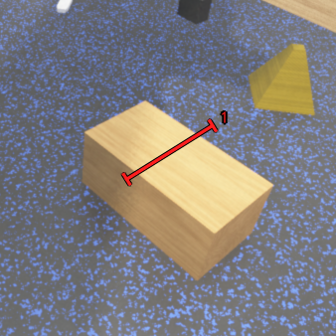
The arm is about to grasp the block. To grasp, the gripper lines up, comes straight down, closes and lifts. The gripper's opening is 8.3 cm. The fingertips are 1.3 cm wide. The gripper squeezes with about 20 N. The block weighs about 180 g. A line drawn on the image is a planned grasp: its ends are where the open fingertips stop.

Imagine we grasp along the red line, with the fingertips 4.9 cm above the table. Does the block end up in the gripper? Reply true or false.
false
